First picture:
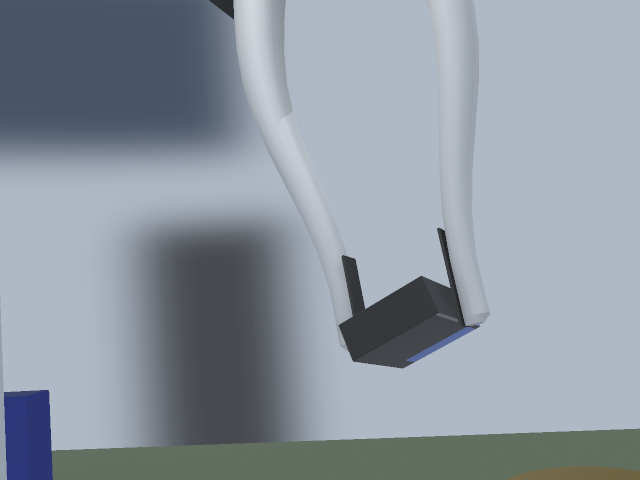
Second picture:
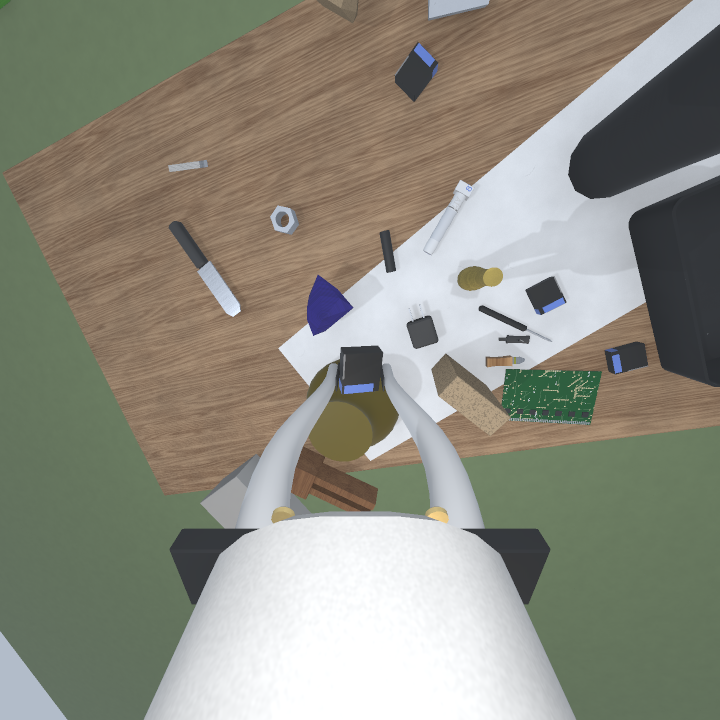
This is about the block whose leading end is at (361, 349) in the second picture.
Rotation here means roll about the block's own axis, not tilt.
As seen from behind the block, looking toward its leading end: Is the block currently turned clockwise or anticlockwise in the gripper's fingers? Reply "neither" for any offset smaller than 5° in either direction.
Clockwise
